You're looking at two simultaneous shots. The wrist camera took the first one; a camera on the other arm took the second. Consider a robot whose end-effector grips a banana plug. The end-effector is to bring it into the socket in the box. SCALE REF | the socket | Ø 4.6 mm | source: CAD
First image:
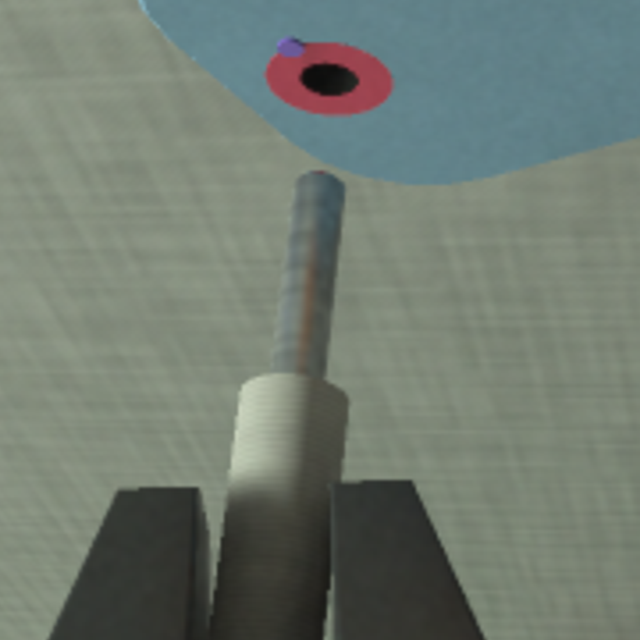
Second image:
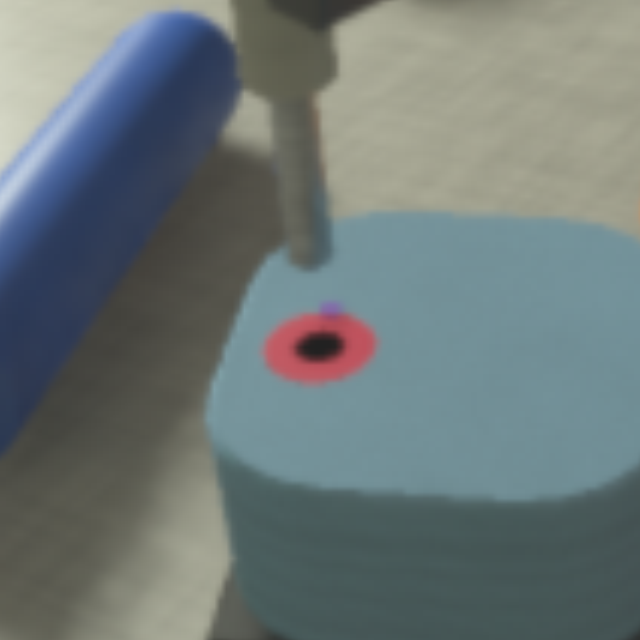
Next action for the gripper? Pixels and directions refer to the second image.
It's lined up and straight, so push it straight in.
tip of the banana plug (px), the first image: [320, 180]
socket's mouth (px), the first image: [329, 79]
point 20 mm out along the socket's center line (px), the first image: [304, 308]
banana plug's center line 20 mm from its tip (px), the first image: [292, 423]
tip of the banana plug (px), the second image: [311, 261]
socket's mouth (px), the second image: [319, 347]
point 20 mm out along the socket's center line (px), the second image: [296, 153]
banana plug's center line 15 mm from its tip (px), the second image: [293, 108]
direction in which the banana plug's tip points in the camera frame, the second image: [0.05, 0.73, 0.68]
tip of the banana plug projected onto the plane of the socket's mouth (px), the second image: [321, 347]
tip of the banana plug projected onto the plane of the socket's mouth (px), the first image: [331, 79]
